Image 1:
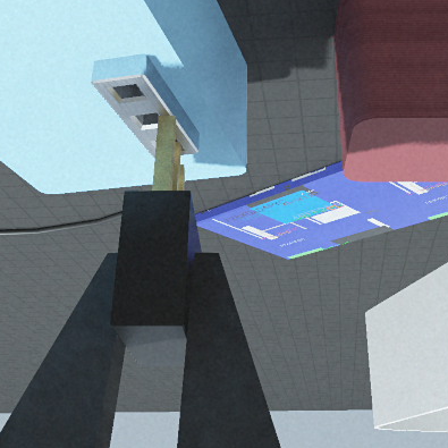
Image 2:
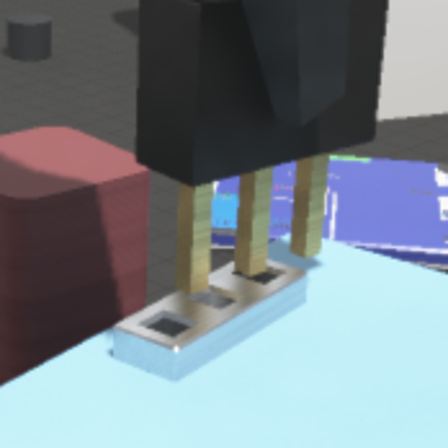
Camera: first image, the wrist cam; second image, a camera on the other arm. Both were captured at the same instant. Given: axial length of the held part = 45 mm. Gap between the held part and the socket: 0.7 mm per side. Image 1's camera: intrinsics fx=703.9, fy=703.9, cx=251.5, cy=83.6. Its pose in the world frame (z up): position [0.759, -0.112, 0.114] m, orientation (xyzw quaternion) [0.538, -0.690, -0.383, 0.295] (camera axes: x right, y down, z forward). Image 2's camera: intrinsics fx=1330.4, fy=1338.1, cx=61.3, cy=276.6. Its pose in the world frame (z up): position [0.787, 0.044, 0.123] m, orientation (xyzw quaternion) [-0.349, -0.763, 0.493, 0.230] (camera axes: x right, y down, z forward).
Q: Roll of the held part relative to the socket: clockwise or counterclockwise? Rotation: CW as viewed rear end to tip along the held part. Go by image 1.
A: Clockwise
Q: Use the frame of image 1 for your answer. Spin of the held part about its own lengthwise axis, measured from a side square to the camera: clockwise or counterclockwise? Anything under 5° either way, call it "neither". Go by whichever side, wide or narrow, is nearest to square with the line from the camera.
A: Counterclockwise
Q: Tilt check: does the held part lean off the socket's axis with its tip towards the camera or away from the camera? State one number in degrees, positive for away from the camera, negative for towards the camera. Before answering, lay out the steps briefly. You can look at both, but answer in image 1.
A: Tip at (172, 145)
30 mm back along its center line: (163, 272)
If it were straight, that would be at (163, 272)
The difference has a component of 0.1 px towards the camera
At about 1.45 px/mm, that's 0.1 / 1.45 = 0.1 mm
Its rear end leans asin(0.1 / 30) = 0° that way
Answer: 0
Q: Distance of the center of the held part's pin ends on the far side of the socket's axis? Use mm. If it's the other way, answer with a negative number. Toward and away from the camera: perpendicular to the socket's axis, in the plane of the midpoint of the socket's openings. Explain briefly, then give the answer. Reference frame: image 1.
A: Image 1: tip at (172, 145), socket at (149, 121)
Image 2: tip at (249, 269), socket at (215, 296)
Let g be the gap along the axis, d the offset away from image 1's camera, and s the offset to the right in image 1
s ≈ 5.8 mm
In image 1 it looks 5.0 mm out along the axis: 0.88 g + 0.48 d - 0.01 s = 5.0
In image 2 it looks 5.2 mm across the axis (right is positive): 0.83 d - 0.56 s = 5.2
Solving: g = 0.2 mm, d = 10.2 mm
Answer: +10.2
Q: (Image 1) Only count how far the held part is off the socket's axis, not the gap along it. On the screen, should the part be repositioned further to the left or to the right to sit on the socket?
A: It should be repositioned further to the left.
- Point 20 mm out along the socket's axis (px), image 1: (140, 207)
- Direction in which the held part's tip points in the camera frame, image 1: [0.00, -0.85, 0.53]
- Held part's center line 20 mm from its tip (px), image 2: (258, 148)
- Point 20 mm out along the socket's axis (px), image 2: (222, 170)
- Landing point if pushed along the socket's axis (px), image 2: (249, 271)
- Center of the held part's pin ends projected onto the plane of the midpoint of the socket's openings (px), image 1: (172, 144)
